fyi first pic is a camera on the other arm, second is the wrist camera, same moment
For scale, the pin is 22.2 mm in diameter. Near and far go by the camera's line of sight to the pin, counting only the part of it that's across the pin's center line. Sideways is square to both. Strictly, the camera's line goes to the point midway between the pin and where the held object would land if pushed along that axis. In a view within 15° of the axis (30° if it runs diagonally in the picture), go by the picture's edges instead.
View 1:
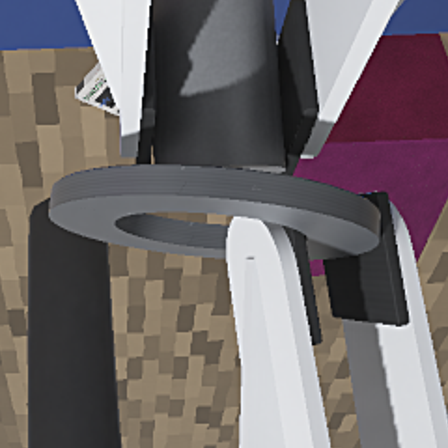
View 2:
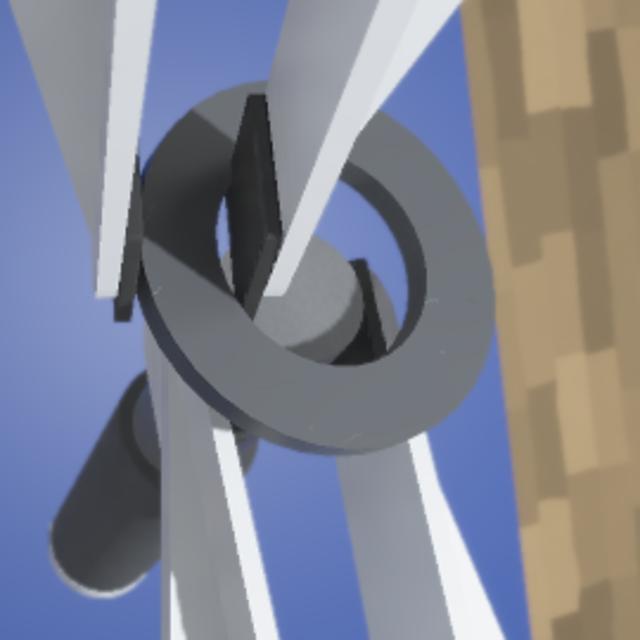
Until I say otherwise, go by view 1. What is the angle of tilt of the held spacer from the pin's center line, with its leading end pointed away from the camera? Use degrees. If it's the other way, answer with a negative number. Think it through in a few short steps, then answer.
If it were straight, the held spacer would be seen about 85° from end-on
It's seen about 78° from end-on
Its rear end leans 85 - 78 = 7° nearer to the camera, so its leading end points further from the camera
=> 7
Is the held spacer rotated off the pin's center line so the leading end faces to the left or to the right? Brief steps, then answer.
Leading end at [211, 205]
10 mm back along its center line: [207, 263]
If it were straight, that would be at [215, 264]
The difference has a component of 7.9 px to the left
At about 5.95 px/mm, that's 7.9 / 5.95 = 1.3 mm
Its rear end leans asin(1.3 / 10) = 7° that way, so its leading end points to the right
=> Right
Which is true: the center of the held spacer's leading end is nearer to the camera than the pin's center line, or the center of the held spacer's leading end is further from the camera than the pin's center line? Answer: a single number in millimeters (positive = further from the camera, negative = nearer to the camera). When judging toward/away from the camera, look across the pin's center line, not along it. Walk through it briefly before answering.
View 1: leading end at [211, 205], pin at [219, 174]
View 2: leading end at [307, 266], pin at [289, 293]
Let g be the gap along the axis, d the offset away from view 1's camera, and s the offset to the right in view 1
s ≈ -1.7 mm
In view 1 it looks 5.3 mm out along the axis: 0.99 g + 0.12 d = 5.3
In view 2 it looks -0.3 mm across the axis (right is positive): -0.87 d - 0.49 s = -0.3
Solving: g = 5.2 mm, d = 1.3 mm
=> 1.3
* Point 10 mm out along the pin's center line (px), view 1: [223, 232]
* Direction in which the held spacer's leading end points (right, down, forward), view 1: [0.11, -0.97, 0.23]
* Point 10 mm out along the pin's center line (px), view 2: [313, 262]
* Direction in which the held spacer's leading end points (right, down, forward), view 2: [-0.28, 0.33, 0.90]
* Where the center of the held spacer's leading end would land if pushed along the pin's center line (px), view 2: [295, 282]
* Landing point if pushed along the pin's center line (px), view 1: [209, 175]
